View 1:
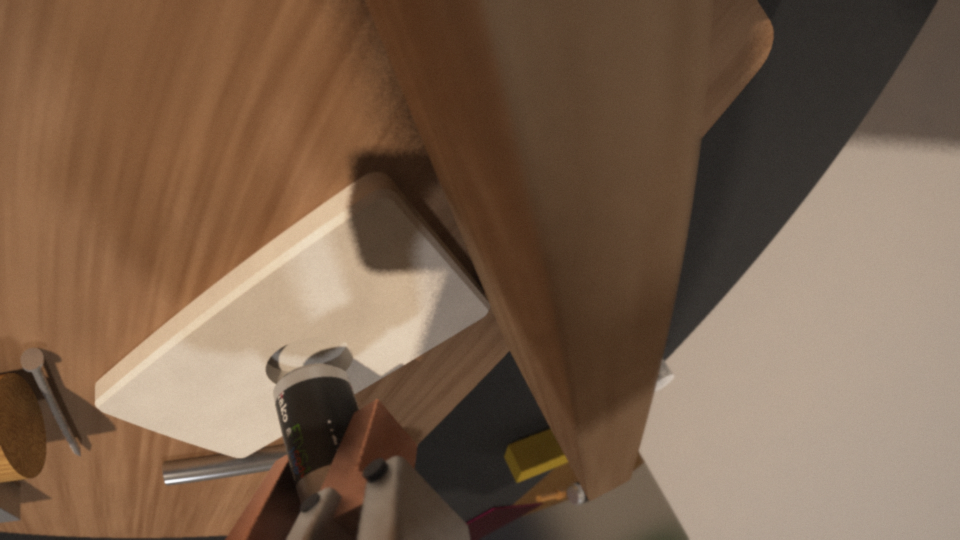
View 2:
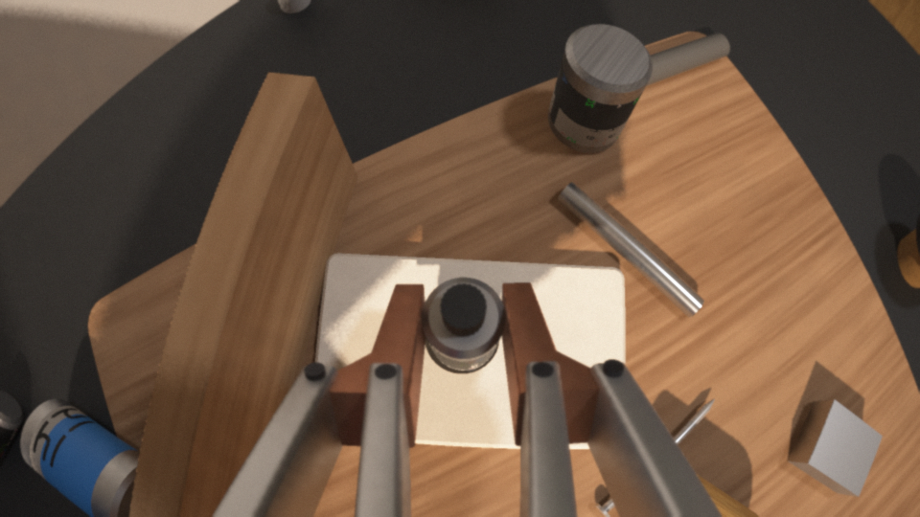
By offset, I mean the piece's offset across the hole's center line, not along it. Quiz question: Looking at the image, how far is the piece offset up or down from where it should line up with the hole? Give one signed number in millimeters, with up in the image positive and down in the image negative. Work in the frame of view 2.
-1.3 mm
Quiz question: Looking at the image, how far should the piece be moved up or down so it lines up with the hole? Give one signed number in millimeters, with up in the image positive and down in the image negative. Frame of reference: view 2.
+1.3 mm
